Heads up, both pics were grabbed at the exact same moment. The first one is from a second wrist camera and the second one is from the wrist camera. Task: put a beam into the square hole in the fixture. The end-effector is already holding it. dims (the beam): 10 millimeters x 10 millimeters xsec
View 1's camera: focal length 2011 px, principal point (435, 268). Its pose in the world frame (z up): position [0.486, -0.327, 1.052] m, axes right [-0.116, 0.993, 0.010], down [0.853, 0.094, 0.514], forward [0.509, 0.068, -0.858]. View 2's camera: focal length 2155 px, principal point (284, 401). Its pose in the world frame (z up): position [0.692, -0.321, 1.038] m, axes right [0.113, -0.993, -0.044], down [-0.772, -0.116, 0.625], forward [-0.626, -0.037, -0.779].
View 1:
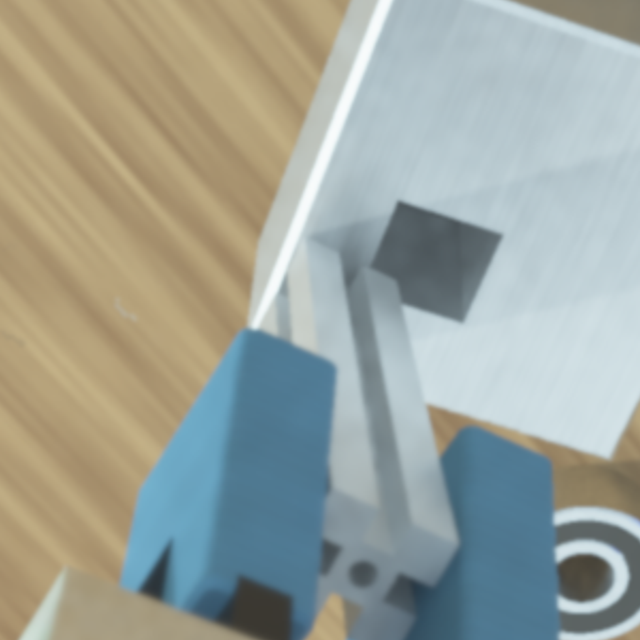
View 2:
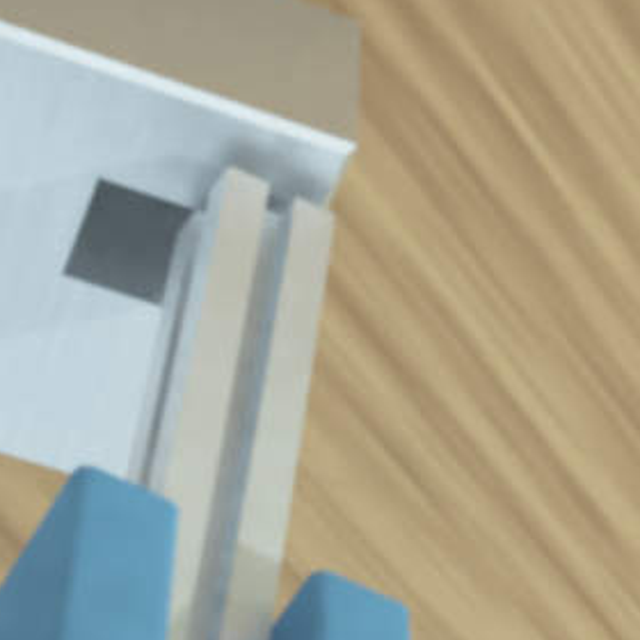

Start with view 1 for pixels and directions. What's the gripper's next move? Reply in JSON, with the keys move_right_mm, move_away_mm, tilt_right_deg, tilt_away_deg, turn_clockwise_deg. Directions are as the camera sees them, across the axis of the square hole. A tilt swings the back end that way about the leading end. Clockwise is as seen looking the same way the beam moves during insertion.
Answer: {"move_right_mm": 10.0, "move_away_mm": -3.9, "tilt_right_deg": -4, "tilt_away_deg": 13, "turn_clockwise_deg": -9}

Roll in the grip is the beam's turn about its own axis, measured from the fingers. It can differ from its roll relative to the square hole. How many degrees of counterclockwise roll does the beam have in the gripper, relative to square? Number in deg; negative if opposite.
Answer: 0
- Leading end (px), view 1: (326, 302)
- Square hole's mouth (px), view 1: (431, 263)
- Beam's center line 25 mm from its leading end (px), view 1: (339, 399)
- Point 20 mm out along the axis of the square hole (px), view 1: (433, 378)
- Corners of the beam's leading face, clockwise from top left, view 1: (304, 236), (396, 280), (348, 366), (257, 324)
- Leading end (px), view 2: (255, 224)
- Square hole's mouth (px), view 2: (139, 246)
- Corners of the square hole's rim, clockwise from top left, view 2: (98, 176), (220, 217), (179, 313), (61, 274)
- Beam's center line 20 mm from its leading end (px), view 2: (221, 407)
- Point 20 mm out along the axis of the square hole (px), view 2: (115, 390)
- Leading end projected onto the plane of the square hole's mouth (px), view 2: (256, 215)
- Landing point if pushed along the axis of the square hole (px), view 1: (327, 294)
